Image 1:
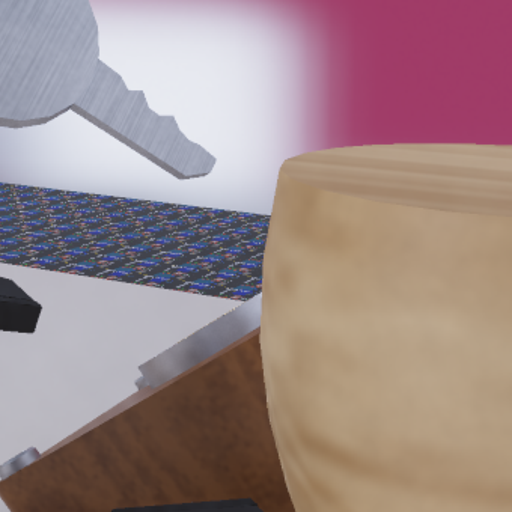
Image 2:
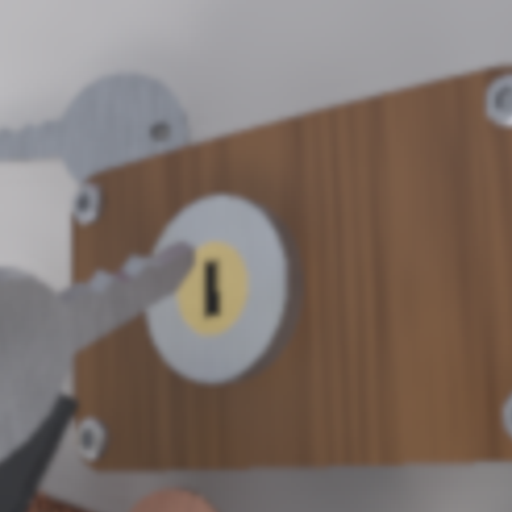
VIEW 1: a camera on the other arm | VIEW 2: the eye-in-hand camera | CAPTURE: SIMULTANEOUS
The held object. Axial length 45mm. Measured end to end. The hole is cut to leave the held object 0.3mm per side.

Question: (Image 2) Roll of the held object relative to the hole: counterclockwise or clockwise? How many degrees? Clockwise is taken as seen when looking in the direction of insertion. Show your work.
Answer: Across its tip, its midline runs from (183, 247) to (195, 255)
Matched to the hole, that would run from (184, 252) to (194, 250)
So it's rolled about 35° clockwise
Answer: Clockwise, 35 deg

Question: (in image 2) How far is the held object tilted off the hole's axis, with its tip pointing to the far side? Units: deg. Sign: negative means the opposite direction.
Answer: -7

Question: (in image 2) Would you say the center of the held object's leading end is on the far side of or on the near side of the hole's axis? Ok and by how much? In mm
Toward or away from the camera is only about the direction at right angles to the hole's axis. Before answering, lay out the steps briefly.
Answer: Image 2: tip at (189, 251), hole at (211, 288)
Image 1: tip at (210, 167), hole at (212, 321)
Let g be the gap along the axis, d the offset away from image 2's camera, and s the offset downward in image 2
s ≈ -4.3 mm
In image 2 it looks 3.4 mm out along the axis: 0.67 g + 0.74 d + 0.01 s = 3.4
In image 1 it looks 19.1 mm out along the axis: 1.0 g = 19.1
Solving: g = 19.1 mm, d = -12.6 mm
Answer: Near side, 12.6 mm

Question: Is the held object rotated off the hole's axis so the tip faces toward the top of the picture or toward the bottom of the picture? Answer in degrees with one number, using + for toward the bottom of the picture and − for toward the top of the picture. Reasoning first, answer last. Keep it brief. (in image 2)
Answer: Tip at (189, 251)
20 mm back along its center line: (61, 324)
If it were straight, that would be at (66, 230)
The difference has a component of 95.3 px toward the bottom of the picture
At about 8.88 px/mm, that's 95.3 / 8.88 = 10.7 mm
Its tail end leans asin(10.7 / 20) = 32° that way, so its tip points toward the top of the picture
Answer: -32

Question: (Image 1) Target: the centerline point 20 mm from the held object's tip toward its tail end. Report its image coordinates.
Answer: (84, 83)

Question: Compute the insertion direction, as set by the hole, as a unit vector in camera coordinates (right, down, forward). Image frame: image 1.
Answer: [0.50, 0.84, 0.21]

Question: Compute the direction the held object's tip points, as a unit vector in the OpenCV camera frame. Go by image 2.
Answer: [0.70, -0.50, 0.51]

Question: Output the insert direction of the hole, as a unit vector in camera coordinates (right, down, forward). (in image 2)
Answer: [0.63, 0.00, 0.77]

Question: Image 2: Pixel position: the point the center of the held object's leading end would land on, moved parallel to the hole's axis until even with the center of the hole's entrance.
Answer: (284, 269)

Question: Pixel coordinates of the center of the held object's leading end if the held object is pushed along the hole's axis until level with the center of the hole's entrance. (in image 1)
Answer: (279, 281)

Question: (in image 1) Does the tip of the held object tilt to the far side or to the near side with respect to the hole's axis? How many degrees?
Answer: Far side, 20 deg

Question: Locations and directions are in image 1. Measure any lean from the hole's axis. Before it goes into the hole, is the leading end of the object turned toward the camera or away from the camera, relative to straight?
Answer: away
